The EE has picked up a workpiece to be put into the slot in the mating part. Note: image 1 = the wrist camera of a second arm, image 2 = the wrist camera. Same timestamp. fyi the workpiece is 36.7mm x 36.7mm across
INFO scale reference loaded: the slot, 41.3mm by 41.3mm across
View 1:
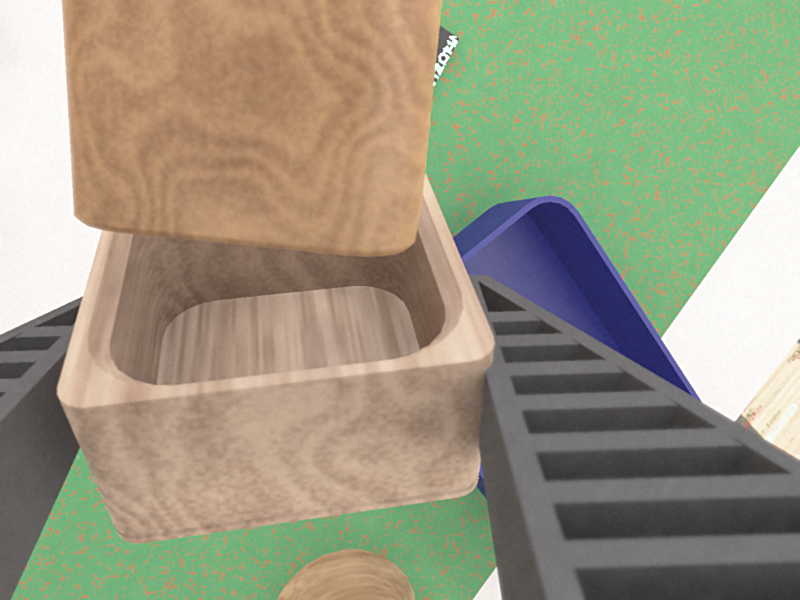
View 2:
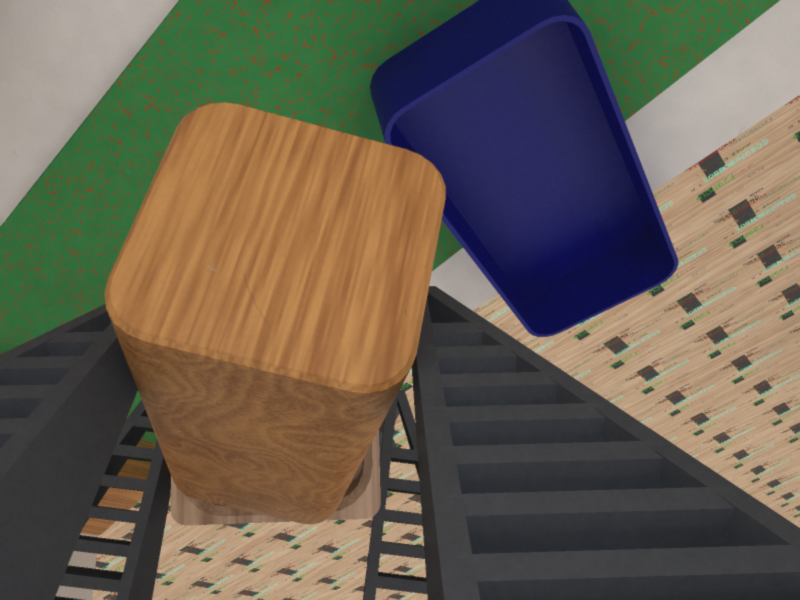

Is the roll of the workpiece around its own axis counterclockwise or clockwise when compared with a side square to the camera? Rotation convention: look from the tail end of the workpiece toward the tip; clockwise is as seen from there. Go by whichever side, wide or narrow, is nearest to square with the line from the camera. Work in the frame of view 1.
Clockwise

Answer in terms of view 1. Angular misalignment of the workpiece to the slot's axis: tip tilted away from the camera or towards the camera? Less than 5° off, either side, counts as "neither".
Towards

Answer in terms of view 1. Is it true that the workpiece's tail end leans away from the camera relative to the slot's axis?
Yes

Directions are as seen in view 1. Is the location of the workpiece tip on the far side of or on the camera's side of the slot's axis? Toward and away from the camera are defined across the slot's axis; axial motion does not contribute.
Camera's side

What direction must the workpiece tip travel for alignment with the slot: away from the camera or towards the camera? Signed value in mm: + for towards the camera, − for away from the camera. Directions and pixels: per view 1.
-3

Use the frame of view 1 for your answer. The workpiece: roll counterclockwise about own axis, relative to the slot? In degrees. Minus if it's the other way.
-15

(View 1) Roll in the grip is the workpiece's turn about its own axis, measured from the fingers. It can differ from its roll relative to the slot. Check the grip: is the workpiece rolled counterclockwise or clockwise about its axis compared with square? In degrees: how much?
Clockwise, 12°

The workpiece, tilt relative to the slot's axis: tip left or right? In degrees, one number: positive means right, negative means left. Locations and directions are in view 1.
-9

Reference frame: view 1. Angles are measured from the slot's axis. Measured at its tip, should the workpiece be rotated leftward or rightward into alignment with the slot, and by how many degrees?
Rightward, 9°
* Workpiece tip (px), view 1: (271,210)
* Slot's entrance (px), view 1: (276,255)
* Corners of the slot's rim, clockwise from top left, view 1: (136,191), (400,169), (462,339), (93,382)
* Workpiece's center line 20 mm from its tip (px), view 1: (276,40)
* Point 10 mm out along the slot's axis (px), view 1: (268,190)
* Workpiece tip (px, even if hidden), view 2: (271,430)
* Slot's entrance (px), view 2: (275,416)
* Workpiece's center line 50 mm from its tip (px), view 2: (280,337)
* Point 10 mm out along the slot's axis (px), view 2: (270,417)
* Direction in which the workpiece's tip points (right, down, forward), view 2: [-0.18, 0.46, 0.87]
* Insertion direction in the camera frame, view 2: [-0.05, 0.14, 0.99]
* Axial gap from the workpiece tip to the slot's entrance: 9 mm
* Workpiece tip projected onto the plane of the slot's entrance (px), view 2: (276,428)
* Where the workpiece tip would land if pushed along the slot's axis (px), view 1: (278,268)
